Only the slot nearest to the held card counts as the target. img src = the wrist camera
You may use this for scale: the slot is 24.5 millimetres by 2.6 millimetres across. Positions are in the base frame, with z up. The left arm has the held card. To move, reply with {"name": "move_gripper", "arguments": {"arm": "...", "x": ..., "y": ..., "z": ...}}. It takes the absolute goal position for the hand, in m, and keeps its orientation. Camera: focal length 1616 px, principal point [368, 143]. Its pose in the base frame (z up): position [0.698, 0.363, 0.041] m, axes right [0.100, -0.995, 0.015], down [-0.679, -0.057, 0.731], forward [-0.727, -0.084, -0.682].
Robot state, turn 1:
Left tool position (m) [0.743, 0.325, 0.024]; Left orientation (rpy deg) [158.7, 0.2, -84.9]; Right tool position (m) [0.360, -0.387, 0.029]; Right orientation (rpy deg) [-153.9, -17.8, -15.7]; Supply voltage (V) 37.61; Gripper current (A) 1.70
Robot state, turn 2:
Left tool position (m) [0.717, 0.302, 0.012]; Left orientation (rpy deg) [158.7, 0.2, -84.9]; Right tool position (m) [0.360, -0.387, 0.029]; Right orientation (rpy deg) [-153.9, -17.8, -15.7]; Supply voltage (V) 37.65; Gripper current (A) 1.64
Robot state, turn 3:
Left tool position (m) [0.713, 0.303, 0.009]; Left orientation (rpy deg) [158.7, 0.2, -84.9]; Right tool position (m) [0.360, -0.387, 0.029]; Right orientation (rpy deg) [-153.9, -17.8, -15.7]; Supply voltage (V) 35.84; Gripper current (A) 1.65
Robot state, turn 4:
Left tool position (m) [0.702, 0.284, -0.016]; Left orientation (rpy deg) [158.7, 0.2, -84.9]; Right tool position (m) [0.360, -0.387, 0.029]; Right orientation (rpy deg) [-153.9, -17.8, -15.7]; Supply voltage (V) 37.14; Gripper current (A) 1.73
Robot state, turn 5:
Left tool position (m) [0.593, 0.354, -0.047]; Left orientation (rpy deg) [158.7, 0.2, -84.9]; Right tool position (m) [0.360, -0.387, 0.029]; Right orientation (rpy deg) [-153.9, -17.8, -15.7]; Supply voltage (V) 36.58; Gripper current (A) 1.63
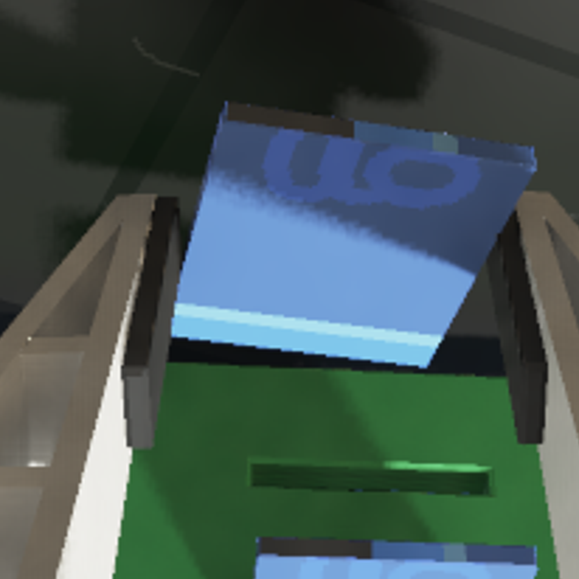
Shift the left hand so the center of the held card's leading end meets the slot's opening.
{"name": "move_gripper", "arguments": {"arm": "left", "x": 0.569, "y": 0.345, "z": -0.048}}

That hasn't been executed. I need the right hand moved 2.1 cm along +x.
{"name": "move_gripper", "arguments": {"arm": "right", "x": 0.381, "y": -0.387, "z": 0.029}}

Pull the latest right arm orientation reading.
[-153.9, -17.8, -15.7]
